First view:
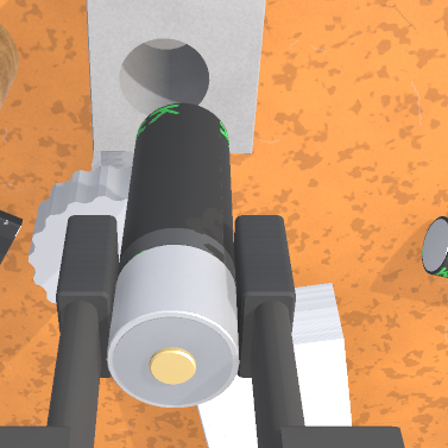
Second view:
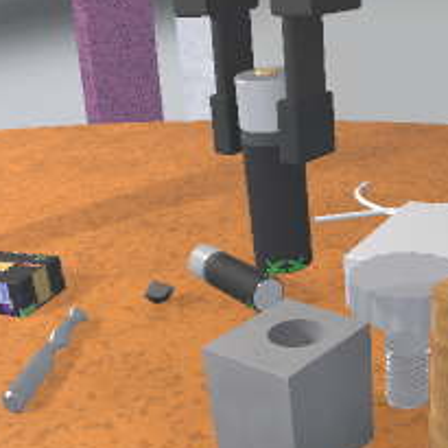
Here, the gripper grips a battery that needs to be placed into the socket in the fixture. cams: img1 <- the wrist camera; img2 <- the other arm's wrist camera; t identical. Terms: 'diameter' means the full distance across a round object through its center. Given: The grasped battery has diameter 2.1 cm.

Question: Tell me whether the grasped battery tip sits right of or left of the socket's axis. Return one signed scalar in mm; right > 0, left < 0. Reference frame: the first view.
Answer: 4.3
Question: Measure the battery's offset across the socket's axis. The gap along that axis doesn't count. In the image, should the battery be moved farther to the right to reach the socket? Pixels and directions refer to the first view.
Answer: No
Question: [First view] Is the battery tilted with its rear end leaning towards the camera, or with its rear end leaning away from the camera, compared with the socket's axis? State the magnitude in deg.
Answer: towards, 3.5°
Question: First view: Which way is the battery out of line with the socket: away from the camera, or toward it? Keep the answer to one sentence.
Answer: It is out of line away from the camera.
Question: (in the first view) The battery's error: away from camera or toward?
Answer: Away from the camera.
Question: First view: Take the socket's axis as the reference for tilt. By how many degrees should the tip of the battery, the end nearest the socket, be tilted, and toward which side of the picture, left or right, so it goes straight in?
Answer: 1.6° to the left
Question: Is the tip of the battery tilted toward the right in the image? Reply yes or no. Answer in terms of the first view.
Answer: yes
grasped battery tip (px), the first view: x=182, y=144
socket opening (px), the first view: x=164, y=79
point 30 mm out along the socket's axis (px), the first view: x=163, y=145
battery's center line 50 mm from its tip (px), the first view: x=176, y=283
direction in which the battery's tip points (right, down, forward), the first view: [0.03, -0.58, 0.82]
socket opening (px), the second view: x=296, y=332
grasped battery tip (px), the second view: x=284, y=261
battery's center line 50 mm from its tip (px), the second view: x=271, y=130
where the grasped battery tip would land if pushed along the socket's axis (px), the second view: x=289, y=329
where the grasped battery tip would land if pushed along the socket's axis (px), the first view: x=181, y=83
